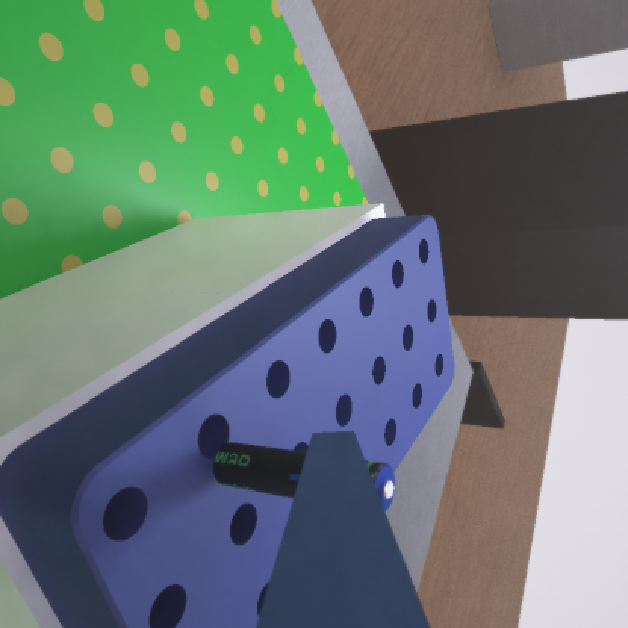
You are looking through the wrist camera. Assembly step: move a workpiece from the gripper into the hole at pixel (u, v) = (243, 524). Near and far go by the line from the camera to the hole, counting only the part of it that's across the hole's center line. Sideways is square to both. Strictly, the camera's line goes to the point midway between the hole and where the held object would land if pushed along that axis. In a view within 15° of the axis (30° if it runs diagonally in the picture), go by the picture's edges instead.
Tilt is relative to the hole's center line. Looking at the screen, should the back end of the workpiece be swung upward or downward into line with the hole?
downward
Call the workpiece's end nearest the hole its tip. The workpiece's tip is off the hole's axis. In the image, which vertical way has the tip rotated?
Down
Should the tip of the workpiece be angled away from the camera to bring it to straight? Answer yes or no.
no
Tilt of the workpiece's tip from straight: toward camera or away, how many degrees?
Away, 2.8°
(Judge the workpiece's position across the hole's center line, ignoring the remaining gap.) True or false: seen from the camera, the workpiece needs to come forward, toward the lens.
False
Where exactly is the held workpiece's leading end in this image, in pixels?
[227, 463]
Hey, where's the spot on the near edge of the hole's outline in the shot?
[230, 521]
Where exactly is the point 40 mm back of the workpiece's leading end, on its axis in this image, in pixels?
[367, 486]
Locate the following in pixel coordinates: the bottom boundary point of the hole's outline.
[237, 545]
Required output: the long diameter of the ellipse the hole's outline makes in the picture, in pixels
44 px
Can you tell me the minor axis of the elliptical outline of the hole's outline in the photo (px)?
25 px
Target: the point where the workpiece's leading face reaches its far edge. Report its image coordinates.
[240, 467]
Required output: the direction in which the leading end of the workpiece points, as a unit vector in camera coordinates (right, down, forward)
[-0.85, 0.00, 0.53]
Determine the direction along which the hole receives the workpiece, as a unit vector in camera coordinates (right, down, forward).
[-0.86, -0.05, 0.50]
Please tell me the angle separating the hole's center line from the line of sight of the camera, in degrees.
52.9°
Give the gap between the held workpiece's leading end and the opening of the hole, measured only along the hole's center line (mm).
2.8 mm
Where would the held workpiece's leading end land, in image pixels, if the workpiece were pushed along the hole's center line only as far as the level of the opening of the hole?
[219, 461]
